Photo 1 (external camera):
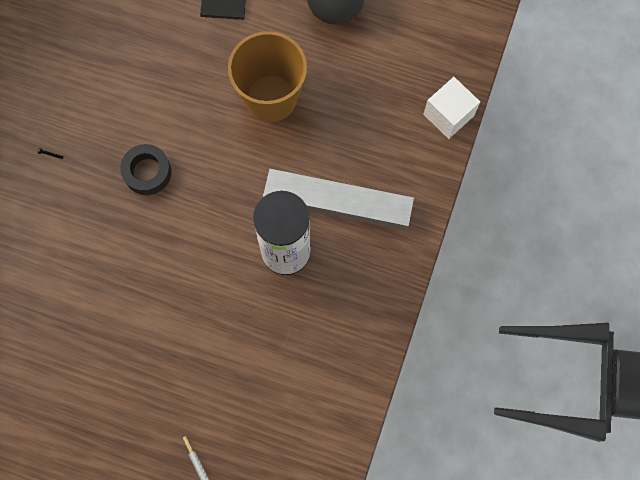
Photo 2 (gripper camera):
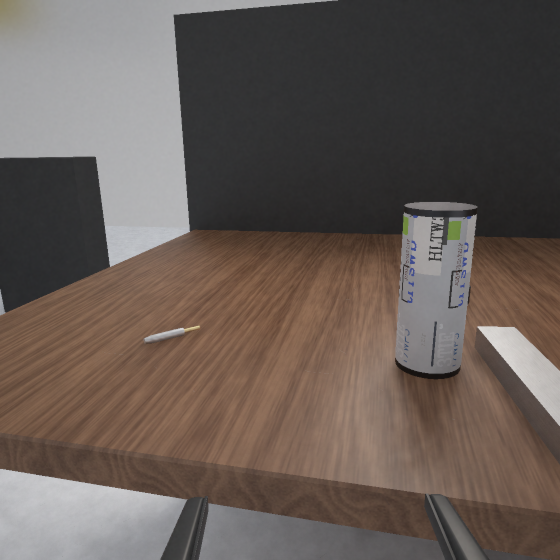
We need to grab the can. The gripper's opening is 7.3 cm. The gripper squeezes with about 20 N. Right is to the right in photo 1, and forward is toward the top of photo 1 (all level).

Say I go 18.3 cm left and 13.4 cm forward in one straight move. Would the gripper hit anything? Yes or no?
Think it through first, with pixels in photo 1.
Path of the gripper's tip: (496, 369) to (311, 238)
Height above the table: 6.5 cm to 6.5 cm
Nothing is in the way.
Answer: No
